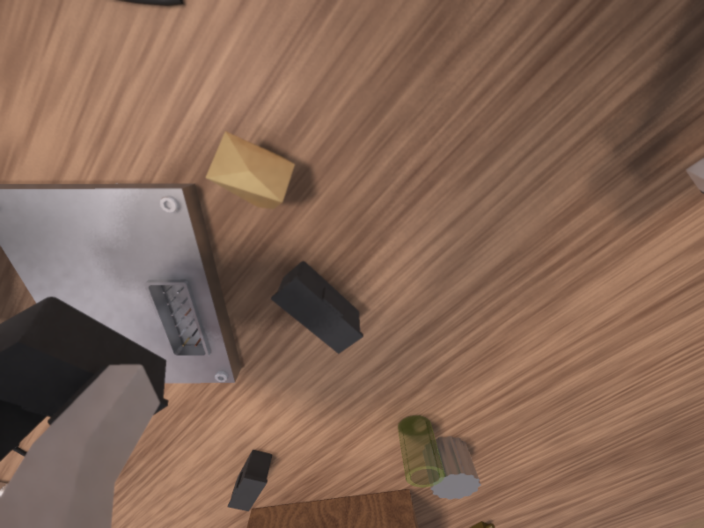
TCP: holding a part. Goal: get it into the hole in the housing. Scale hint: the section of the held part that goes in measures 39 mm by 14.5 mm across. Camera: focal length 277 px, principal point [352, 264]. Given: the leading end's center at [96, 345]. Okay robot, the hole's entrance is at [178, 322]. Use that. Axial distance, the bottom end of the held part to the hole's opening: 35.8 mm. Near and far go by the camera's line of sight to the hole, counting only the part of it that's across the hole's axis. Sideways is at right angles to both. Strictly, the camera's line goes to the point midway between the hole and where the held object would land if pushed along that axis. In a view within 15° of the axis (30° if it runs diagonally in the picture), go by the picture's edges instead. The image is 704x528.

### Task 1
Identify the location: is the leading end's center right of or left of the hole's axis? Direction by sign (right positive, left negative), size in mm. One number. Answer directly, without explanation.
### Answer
-14
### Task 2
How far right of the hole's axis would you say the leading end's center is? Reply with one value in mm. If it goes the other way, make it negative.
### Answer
-14
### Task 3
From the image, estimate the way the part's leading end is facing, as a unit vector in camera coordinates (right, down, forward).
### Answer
[-0.43, -0.52, 0.74]
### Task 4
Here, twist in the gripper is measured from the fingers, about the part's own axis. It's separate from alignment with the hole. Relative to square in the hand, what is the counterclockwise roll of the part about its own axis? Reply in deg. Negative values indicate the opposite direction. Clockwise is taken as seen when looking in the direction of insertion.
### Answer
22
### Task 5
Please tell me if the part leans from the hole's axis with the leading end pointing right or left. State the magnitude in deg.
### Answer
Left, 22°
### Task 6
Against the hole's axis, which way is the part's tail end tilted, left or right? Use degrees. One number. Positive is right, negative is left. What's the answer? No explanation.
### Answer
22
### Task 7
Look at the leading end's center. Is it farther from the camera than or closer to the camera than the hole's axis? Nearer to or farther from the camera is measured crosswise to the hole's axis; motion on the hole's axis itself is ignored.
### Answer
Closer
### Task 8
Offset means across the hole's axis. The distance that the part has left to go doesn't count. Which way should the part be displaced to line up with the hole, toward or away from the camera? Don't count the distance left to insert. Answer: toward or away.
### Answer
away
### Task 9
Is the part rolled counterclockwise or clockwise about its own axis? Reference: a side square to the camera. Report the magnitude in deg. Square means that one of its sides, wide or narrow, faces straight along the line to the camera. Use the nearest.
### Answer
Clockwise, 34°
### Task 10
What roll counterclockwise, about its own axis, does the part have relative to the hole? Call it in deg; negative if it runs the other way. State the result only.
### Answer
23
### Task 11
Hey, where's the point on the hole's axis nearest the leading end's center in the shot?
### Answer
[120, 391]
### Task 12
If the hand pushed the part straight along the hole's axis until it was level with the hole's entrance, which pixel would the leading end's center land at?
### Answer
[166, 284]
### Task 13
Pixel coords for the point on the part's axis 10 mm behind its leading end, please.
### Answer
[87, 372]
